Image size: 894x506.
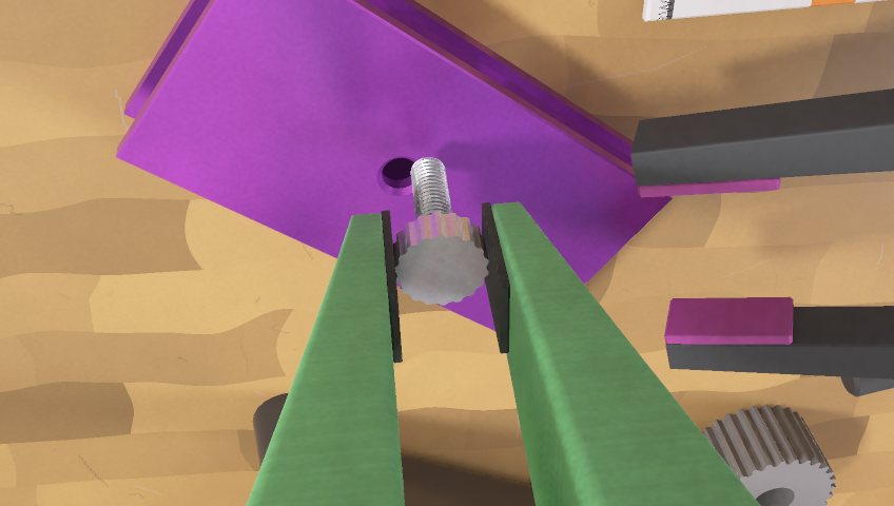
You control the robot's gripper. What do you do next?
Swing the held object's back end 3° to the right, pivoting on its tip. Move the held object 5 mm to the left and 4 mm further from the camera. Then push it straight in.
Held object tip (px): (427, 170)
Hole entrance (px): (400, 176)
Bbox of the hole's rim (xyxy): [382, 161, 419, 191]
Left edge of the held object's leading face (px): (411, 173)
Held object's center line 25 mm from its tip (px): (441, 269)
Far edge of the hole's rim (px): (404, 191)
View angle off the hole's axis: 36°
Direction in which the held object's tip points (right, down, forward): [-0.10, -0.66, 0.74]
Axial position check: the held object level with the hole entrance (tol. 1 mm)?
No
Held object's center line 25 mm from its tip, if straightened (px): (450, 265)
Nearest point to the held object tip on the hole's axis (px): (404, 194)
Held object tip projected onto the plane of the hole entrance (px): (423, 152)
